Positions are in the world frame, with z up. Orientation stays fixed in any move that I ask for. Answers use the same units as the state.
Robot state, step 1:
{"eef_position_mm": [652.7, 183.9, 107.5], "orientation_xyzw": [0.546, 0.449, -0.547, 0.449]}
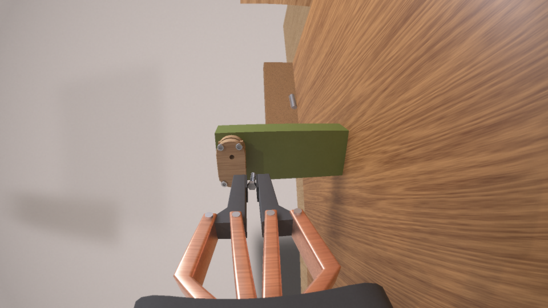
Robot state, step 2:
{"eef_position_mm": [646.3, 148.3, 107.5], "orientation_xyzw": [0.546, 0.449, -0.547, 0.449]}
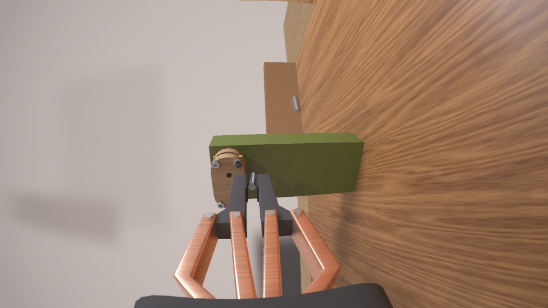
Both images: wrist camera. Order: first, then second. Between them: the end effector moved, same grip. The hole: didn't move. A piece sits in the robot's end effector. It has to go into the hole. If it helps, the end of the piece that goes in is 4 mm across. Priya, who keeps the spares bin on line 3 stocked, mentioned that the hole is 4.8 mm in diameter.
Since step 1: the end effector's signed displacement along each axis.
[-6.4, -35.6, 0.0]

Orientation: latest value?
[0.546, 0.449, -0.547, 0.449]

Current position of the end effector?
[646.3, 148.3, 107.5]
